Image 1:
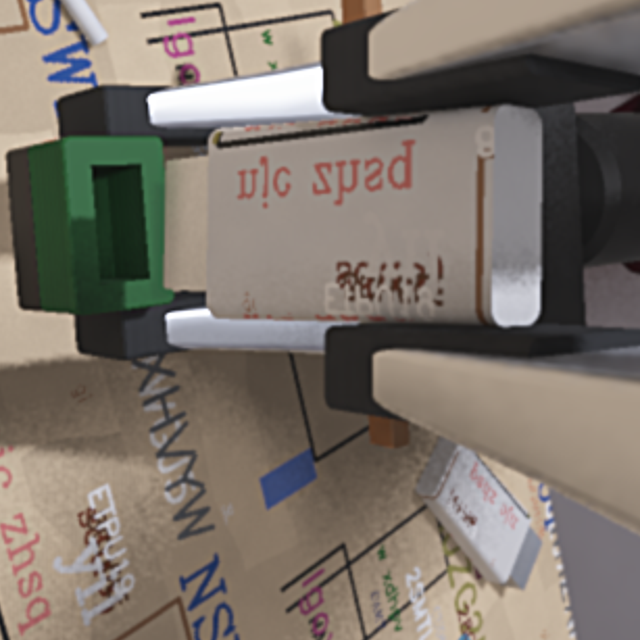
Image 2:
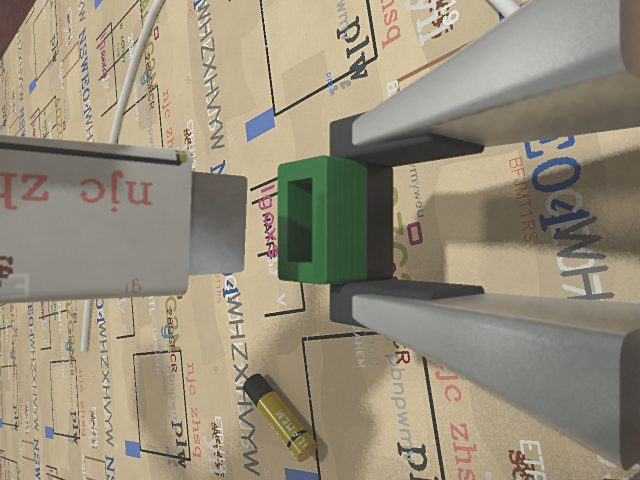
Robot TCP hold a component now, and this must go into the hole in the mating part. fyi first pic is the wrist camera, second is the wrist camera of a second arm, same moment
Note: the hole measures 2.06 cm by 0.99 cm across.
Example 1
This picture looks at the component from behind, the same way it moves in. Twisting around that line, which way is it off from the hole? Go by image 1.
Clockwise.
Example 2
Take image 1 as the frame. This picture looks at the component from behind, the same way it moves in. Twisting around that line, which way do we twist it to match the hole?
Counterclockwise.
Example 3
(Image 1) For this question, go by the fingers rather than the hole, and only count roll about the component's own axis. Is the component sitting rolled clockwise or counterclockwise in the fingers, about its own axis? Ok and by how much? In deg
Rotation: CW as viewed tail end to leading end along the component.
0.9° clockwise
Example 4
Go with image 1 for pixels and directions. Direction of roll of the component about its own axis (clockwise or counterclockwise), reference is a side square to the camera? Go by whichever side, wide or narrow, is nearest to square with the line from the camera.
Clockwise
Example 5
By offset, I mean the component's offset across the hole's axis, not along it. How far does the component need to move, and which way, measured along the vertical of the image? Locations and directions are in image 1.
1.1 mm toward the top
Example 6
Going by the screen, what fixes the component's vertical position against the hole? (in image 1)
Bring it higher
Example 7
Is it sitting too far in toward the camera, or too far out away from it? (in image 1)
Too far out away from it
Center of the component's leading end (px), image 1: [188, 225]
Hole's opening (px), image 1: [121, 223]
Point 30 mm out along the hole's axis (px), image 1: [218, 217]
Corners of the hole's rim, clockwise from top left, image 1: [90, 165], [141, 163], [150, 279], [100, 284]
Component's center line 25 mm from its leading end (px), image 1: [284, 223]
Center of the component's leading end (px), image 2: [234, 223]
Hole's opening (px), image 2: [299, 221]
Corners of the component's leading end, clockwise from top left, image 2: [226, 178], [247, 178], [244, 269], [222, 264]
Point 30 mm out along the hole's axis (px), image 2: [184, 216]
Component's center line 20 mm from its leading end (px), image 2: [142, 221]
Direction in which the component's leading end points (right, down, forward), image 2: [0.74, -0.01, 0.67]
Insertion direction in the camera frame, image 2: [0.74, 0.00, 0.67]
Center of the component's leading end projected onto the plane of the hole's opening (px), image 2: [303, 225]
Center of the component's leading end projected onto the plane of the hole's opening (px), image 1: [129, 228]
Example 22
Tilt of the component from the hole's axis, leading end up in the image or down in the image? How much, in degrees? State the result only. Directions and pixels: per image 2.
0.7° up
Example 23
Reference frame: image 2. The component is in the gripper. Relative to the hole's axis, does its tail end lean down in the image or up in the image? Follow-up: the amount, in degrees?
0.7° down
